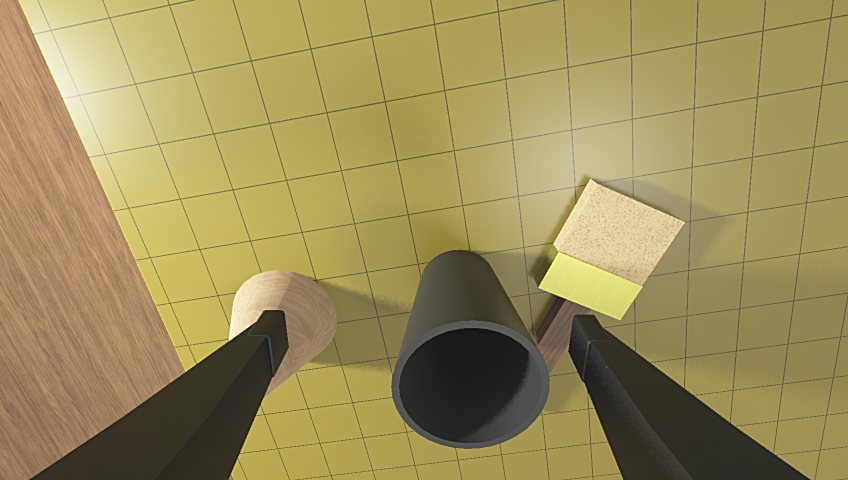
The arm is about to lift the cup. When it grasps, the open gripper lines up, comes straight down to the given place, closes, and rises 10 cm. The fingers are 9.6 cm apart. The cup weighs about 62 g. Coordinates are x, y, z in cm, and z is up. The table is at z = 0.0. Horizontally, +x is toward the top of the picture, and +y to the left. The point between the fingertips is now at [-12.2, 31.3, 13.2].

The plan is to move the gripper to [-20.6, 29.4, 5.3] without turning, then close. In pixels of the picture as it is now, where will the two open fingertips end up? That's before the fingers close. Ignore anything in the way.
[377, 380] and [546, 383]

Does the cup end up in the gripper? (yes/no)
no

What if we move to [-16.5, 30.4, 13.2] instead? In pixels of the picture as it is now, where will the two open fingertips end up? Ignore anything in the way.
[323, 426] and [580, 431]

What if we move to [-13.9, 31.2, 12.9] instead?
[298, 364] and [564, 368]

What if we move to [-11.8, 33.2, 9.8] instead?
[263, 274] and [500, 277]

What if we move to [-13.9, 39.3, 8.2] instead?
[150, 298] and [358, 301]

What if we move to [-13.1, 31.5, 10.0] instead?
[306, 304] and [539, 307]

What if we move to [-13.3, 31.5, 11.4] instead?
[298, 328] and [547, 332]

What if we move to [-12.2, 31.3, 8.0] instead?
[321, 265] and [537, 268]

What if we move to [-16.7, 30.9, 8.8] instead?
[332, 361] and [539, 364]
